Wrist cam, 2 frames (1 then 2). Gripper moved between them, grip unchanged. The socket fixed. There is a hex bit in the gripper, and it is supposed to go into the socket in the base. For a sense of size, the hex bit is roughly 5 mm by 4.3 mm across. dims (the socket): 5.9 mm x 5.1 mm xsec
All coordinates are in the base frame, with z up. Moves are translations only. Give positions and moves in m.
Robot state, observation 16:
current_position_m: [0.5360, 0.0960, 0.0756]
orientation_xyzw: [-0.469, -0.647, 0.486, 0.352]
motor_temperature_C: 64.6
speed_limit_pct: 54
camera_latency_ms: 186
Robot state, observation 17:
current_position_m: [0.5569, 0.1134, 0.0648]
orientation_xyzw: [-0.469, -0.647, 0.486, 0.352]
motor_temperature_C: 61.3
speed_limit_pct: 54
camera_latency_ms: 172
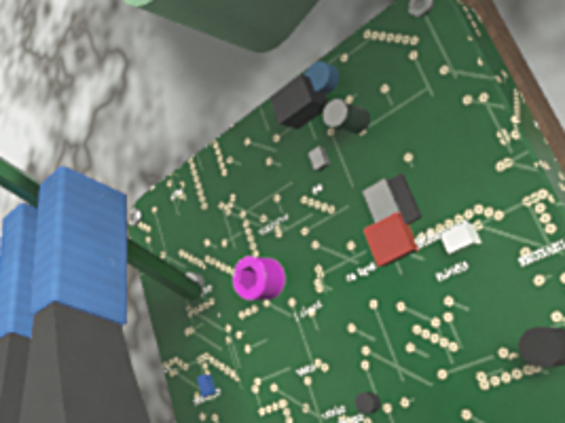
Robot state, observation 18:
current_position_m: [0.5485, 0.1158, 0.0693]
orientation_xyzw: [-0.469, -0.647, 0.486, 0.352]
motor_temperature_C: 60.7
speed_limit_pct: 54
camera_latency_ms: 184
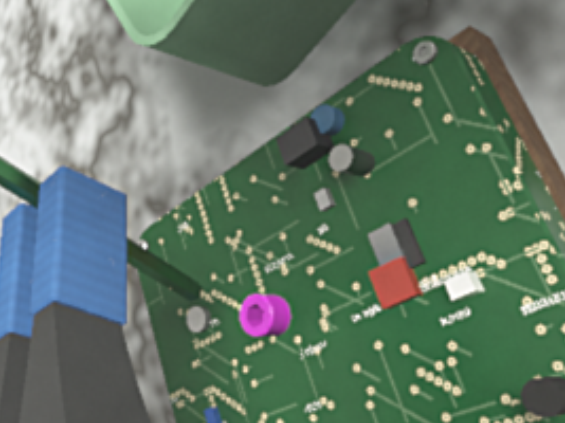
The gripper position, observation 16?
[0.5360, 0.0960, 0.0756]
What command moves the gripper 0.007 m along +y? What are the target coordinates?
[0.5485, 0.1228, 0.0693]
